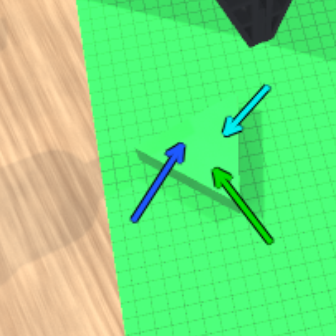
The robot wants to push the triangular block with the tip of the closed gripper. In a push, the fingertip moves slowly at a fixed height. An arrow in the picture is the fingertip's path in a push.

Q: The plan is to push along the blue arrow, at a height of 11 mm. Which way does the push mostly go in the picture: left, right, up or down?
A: up

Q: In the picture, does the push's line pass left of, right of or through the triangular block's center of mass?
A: Left of it

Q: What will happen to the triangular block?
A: It slides, and turns clockwise by about 35° (seen from above).
